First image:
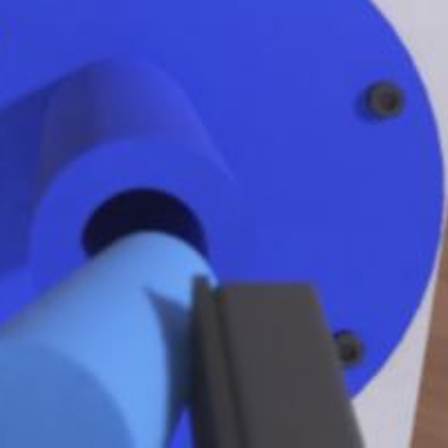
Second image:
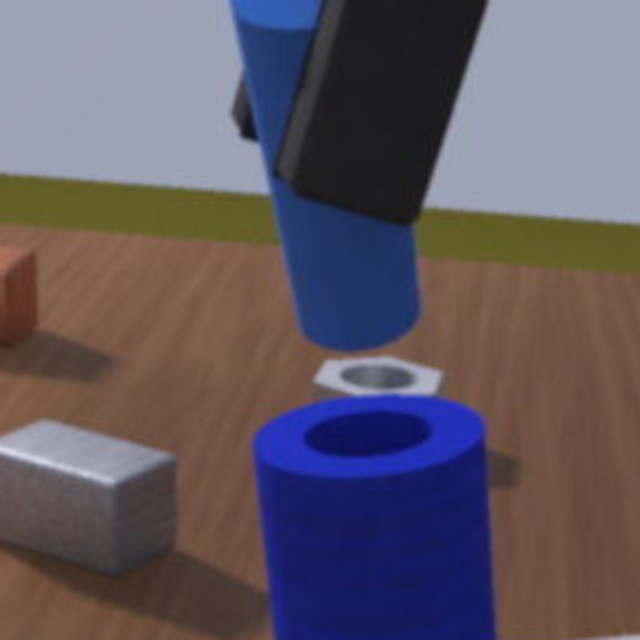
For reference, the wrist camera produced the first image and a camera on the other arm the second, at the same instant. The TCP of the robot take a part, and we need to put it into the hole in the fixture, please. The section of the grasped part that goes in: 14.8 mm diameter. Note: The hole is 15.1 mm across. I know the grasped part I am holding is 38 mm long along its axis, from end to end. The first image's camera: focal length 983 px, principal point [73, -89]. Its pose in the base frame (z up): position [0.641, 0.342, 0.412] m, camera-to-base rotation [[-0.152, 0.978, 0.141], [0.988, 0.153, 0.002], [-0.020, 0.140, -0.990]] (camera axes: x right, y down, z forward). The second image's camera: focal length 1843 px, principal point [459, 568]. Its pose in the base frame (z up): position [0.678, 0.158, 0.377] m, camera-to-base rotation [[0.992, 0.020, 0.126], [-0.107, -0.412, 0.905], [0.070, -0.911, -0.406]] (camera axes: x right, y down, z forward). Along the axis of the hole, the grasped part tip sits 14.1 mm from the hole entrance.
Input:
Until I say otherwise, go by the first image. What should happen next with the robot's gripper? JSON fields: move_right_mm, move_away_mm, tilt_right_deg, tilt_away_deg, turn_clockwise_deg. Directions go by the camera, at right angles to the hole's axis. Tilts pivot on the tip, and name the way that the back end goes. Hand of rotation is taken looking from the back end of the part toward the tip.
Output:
{"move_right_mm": 0.0, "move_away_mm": -0.1, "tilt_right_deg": 16, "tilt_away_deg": 10, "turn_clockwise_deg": 0}
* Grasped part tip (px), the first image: [153, 302]
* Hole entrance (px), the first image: [143, 252]
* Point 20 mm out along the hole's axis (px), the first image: [158, 327]
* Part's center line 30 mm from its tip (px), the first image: [62, 416]
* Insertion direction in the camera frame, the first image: [0.00, -0.01, 1.00]
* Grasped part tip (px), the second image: [359, 314]
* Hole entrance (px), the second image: [368, 433]
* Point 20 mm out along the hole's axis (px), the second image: [354, 262]
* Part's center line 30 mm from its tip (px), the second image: [321, 68]
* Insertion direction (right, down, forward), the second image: [0.06, 0.91, 0.42]
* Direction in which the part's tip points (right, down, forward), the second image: [0.09, 0.72, 0.68]
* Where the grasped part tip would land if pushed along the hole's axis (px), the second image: [369, 433]
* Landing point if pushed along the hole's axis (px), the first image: [143, 252]
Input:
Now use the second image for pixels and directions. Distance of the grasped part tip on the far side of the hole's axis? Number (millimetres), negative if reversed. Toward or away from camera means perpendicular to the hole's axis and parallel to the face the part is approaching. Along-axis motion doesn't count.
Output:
0.0
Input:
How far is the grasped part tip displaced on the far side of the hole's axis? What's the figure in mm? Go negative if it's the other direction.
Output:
0.0
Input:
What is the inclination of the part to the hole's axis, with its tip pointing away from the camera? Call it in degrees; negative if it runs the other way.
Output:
+18
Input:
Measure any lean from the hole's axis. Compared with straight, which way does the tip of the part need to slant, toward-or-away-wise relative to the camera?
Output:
Toward the camera
